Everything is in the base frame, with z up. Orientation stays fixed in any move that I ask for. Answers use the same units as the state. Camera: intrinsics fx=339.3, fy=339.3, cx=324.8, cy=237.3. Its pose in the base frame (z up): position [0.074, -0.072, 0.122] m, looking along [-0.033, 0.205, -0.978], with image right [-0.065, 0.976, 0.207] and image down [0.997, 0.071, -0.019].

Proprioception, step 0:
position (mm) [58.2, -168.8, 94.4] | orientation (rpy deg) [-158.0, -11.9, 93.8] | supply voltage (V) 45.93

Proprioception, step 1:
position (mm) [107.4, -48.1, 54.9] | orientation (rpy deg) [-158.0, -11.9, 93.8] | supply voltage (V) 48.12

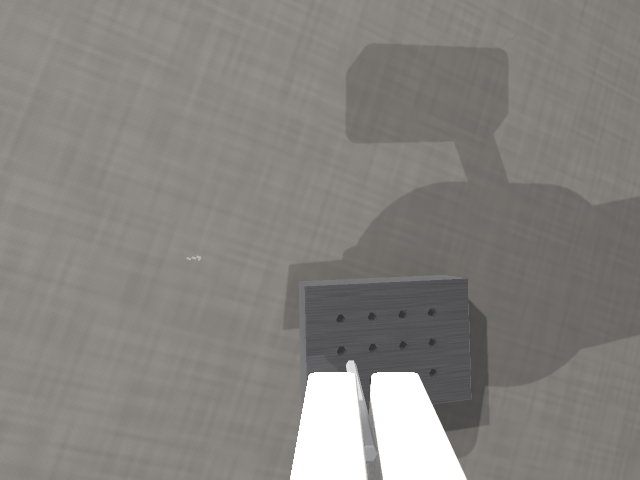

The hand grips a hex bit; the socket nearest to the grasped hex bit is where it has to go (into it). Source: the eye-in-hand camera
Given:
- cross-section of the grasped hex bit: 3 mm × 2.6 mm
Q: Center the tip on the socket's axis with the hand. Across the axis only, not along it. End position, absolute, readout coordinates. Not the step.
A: [107.0, -47.8, 54.9]

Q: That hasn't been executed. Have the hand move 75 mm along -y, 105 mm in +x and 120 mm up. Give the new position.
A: [212.4, -123.1, 174.9]
